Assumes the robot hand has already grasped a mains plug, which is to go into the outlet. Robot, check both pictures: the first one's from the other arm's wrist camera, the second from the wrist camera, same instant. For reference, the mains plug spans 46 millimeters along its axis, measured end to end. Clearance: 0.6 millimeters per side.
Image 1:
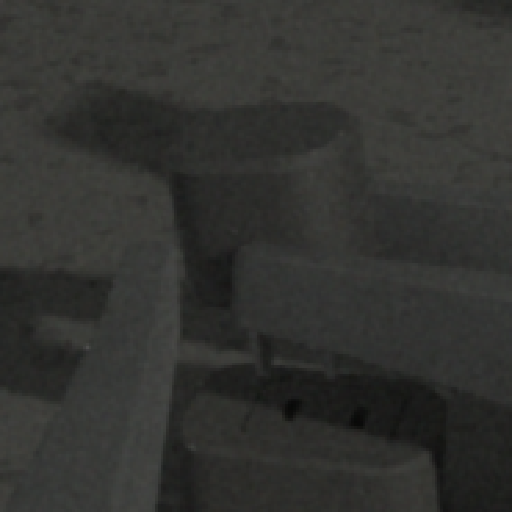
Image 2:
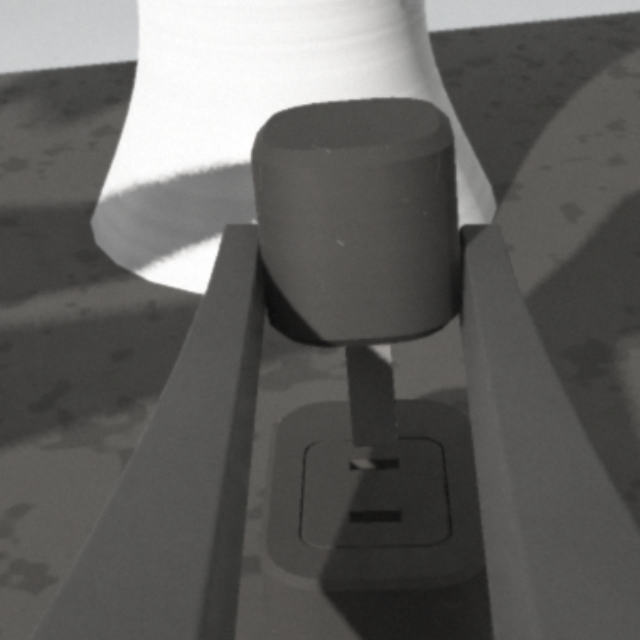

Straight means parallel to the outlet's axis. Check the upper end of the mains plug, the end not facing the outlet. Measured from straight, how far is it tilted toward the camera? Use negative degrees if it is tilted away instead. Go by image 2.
-7°

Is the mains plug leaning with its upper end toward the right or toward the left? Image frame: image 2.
Its upper end is leaning toward the left.

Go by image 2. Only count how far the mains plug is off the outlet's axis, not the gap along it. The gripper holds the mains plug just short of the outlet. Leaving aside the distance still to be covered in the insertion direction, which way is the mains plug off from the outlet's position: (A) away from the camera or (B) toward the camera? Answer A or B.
A

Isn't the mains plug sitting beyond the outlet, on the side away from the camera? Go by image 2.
Yes
